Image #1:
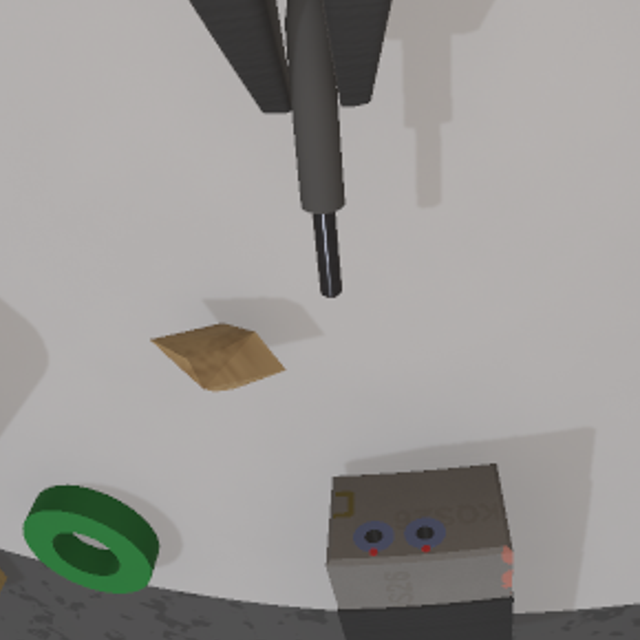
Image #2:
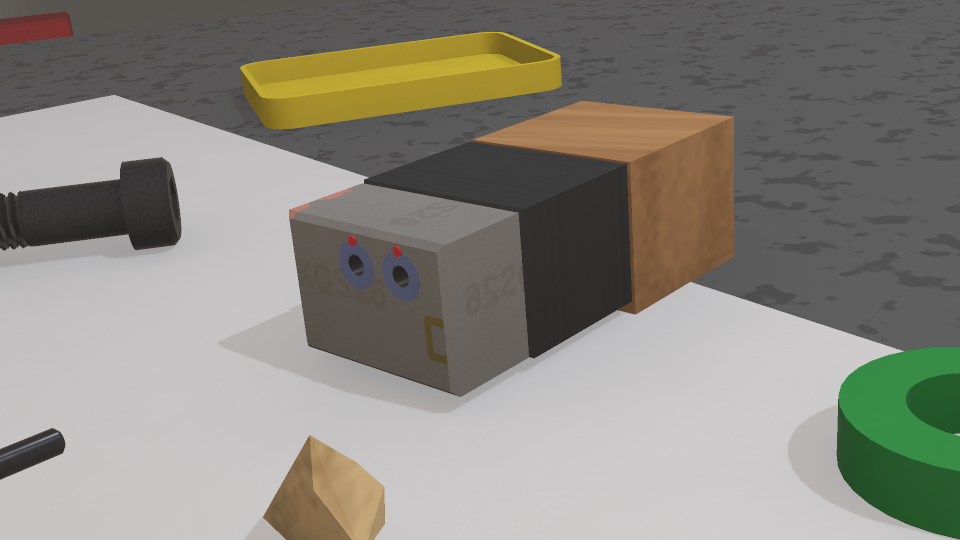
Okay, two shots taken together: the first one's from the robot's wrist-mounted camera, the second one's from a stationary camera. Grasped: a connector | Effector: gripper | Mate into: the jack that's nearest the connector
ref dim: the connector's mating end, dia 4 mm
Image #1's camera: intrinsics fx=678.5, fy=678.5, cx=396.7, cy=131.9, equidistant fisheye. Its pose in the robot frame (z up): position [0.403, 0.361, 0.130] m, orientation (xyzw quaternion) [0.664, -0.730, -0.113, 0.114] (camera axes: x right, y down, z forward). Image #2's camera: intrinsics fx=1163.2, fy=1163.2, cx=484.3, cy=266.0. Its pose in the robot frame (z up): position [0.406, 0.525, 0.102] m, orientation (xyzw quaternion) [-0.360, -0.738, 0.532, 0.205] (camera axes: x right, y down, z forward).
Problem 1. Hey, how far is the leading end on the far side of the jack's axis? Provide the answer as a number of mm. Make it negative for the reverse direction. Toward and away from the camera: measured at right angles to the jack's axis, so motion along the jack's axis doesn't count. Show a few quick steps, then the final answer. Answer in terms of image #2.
Image #2: leading end at [60, 439], jack at [400, 276]
Image #1: leading end at [331, 293], jack at [373, 536]
Let g be the gap along the axis, d the offset away from image #2's camera, and s the offset downward in image #2
s ≈ 1.3 mm
In image #2 it looks 54.2 mm out along the axis: 0.77 g + 0.63 d = 54.2
In image #1 it looks 0.3 mm across the axis (right is positive): 0.95 d - 0.31 s = 0.3
Solving: g = 69.8 mm, d = 0.7 mm
=> 0.7
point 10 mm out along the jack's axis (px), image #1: [368, 511]
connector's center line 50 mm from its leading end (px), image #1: [308, 15]
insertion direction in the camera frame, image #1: [0.09, 0.94, 0.32]
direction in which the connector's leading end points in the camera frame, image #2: [0.70, -0.29, 0.66]
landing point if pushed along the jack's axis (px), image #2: [401, 283]
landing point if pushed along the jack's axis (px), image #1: [374, 531]
